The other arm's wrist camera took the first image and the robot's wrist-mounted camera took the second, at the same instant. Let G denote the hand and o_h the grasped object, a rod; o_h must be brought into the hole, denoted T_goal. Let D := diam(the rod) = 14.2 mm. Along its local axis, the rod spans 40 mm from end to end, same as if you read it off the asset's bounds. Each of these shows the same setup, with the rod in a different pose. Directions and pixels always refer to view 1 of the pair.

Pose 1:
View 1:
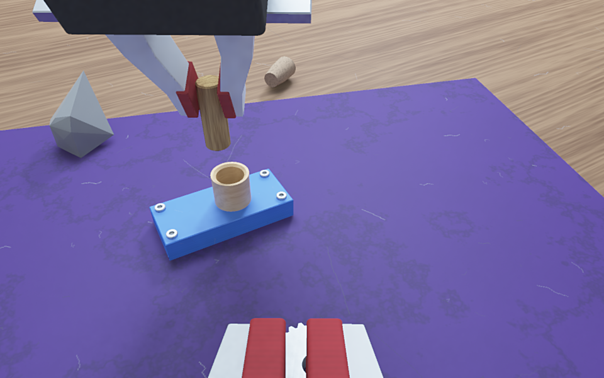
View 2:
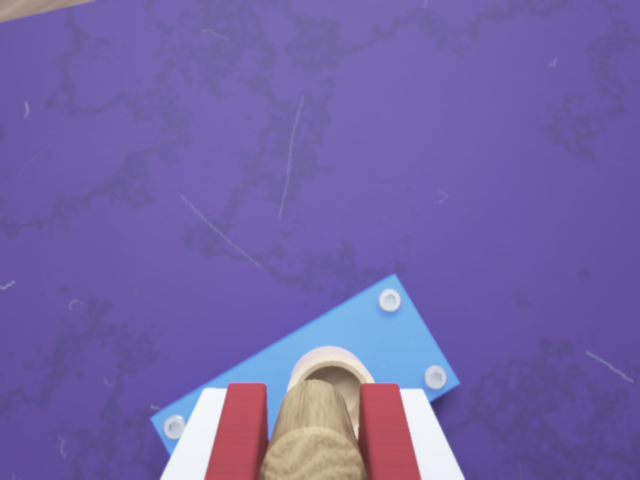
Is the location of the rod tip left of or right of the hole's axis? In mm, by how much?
left, 4 mm
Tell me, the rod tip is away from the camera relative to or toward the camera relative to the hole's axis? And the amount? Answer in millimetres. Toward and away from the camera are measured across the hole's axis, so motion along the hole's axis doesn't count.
away, 3 mm
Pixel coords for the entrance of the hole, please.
(229, 173)
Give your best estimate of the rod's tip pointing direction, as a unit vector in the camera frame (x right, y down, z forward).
[0.01, 0.76, 0.65]

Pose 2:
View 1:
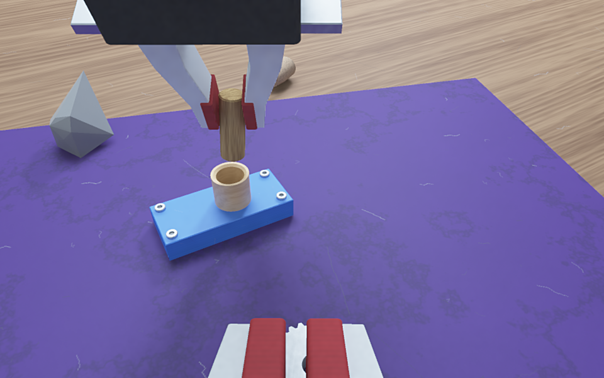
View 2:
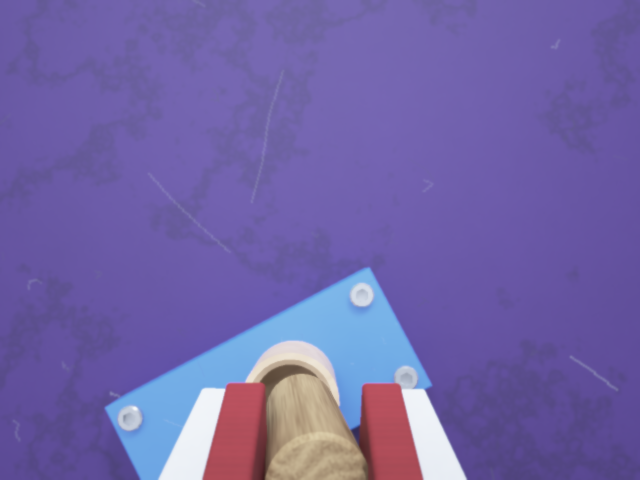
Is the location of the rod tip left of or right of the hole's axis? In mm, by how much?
right, 3 mm
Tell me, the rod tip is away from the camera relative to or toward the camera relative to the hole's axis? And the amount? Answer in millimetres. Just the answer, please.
away, 1 mm
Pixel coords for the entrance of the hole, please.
(229, 173)
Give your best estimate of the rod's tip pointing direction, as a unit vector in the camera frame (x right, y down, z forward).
[-0.08, 0.76, 0.65]

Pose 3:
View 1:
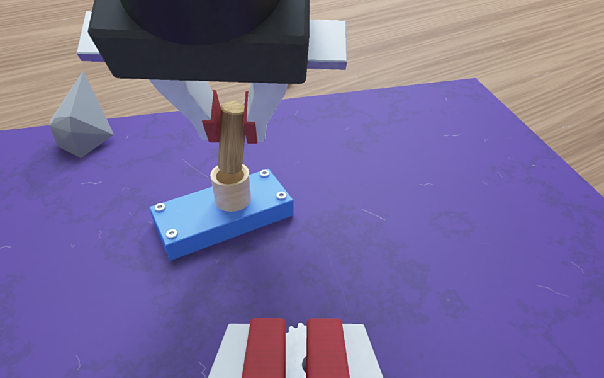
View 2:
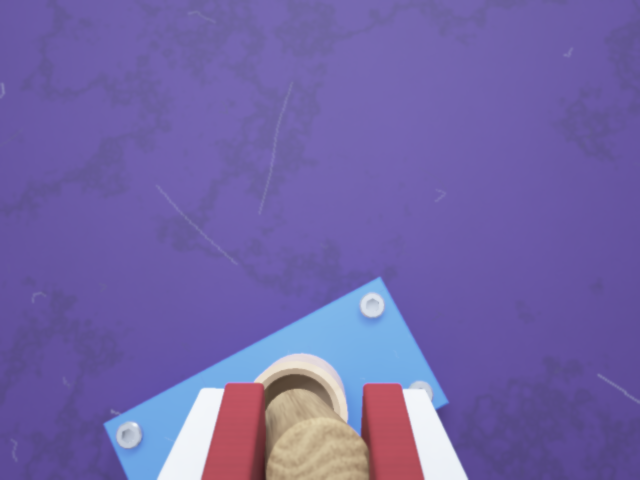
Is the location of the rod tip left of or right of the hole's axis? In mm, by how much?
right, 1 mm
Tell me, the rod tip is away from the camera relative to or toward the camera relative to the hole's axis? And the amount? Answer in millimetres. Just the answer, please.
toward, 1 mm
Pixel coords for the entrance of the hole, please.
(229, 173)
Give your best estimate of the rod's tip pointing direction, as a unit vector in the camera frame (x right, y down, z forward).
[-0.15, 0.78, 0.61]

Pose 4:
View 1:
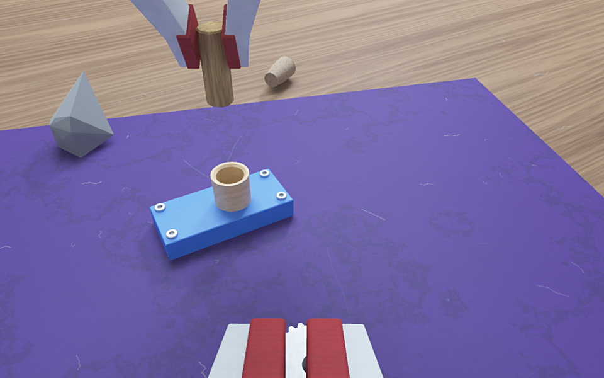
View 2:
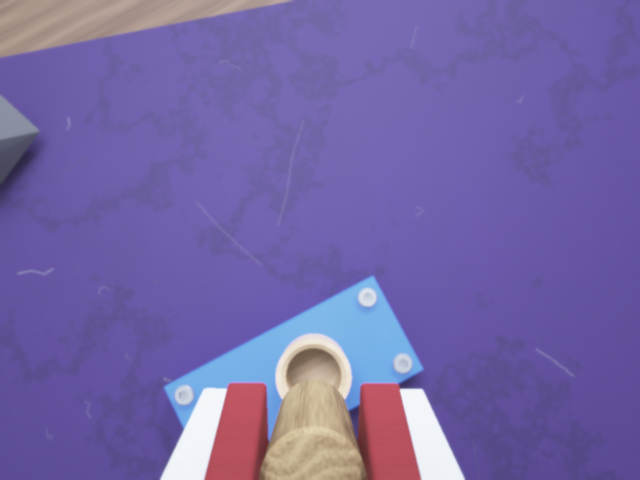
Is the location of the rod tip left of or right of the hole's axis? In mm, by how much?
0 mm
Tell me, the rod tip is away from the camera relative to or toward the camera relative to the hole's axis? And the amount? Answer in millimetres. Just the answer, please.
0 mm
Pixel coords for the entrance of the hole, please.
(229, 173)
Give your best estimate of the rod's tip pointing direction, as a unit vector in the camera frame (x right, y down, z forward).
[0.00, 0.76, 0.65]

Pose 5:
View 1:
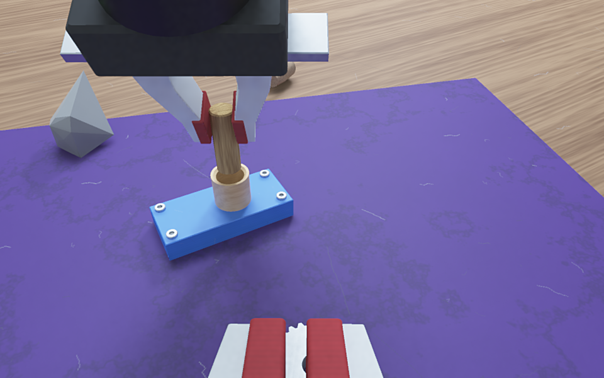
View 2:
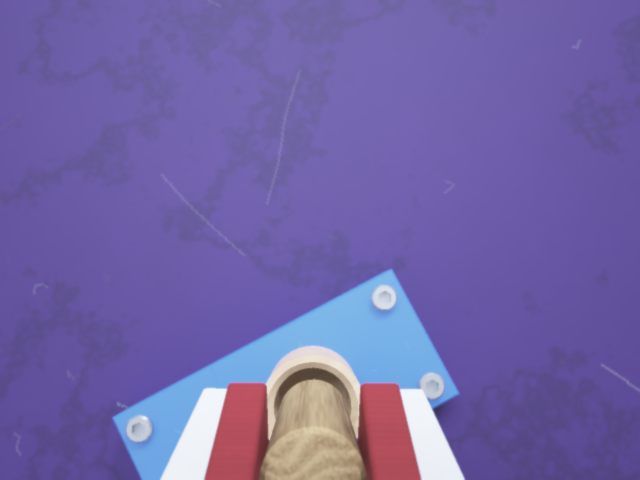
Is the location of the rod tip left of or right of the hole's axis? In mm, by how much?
0 mm
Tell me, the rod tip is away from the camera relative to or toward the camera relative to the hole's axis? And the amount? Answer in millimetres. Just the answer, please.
0 mm
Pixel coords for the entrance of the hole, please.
(229, 173)
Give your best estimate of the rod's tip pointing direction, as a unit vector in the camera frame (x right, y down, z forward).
[0.00, 0.76, 0.65]
